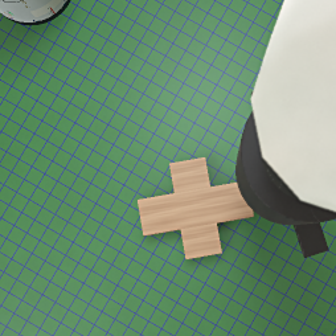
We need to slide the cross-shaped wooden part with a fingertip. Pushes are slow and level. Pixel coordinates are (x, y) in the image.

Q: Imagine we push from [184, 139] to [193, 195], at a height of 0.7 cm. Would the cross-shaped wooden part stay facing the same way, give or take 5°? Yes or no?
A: Yes
